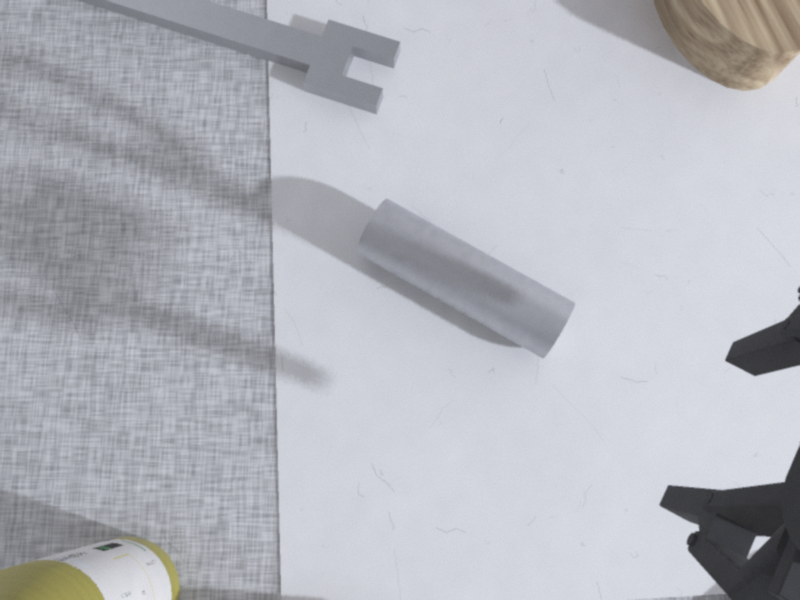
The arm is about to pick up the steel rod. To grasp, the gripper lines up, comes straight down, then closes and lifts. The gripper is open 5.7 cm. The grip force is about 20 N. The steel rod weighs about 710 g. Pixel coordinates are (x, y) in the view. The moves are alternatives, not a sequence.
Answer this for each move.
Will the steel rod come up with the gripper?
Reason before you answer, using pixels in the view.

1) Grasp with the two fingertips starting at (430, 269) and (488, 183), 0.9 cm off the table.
Way in: a finger hits the steel rod at (421, 251).
Answer: No.

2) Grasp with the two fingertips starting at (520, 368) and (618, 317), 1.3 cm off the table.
Way in: clear.
The fingers overlap it by 1.9 cm from their tips.
They only catch its edge, so the first finger pushes it aside.
Answer: No.

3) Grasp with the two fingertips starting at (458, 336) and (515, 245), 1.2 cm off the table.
Way in: clear.
The fingers overlap it by 2.0 cm from their tips.
Width at the pads: 3.2 cm
Once gripped, the pads press on it head-on.
Weight: about 710 g
Center of mass: (464, 277), 1.3 cm horizontally from the middle of where it's gripped
The pads can hold that.
Answer: Yes.

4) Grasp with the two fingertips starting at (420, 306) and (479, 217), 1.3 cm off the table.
Way in: clear.
The fingers overlap it by 2.0 cm from their tips.
Width at the pads: 3.2 cm
Once gripped, the pads press on it head-on.
Weight: about 710 g
Center of mass: (464, 277), 1.1 cm horizontally from the middle of where it's gripped
The pads can hold that.
Answer: Yes.

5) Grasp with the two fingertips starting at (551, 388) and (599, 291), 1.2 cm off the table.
Way in: clear.
Between the pads: nothing. They close 0.2 cm to the side of it.
Answer: No.

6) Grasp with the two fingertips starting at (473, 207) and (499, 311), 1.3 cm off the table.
Way in: a finger hits the steel rod at (517, 301).
Answer: No.
